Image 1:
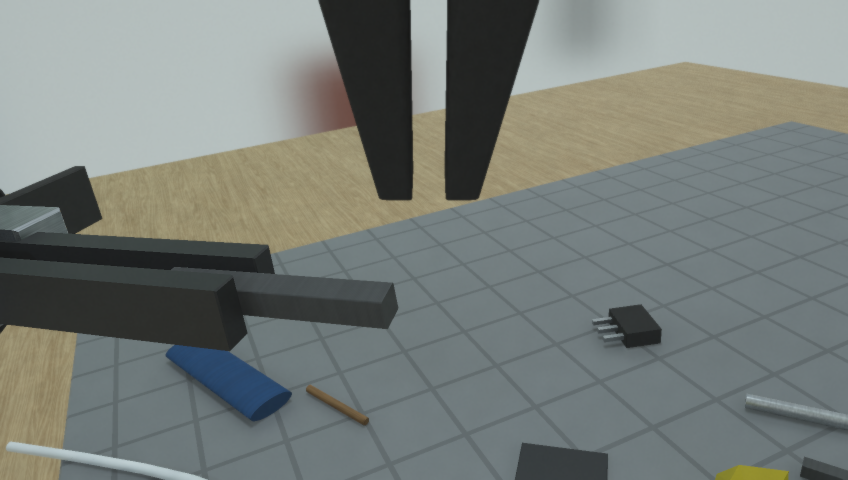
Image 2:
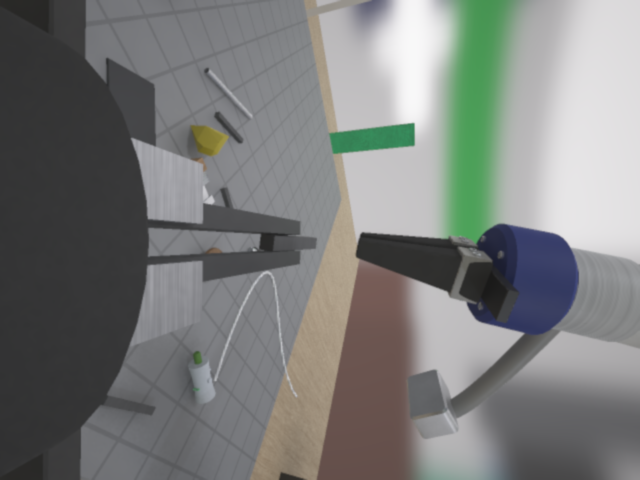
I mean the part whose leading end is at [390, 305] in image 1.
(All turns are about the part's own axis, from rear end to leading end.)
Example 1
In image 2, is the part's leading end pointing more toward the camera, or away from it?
away
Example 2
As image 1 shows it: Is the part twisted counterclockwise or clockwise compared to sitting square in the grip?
counterclockwise
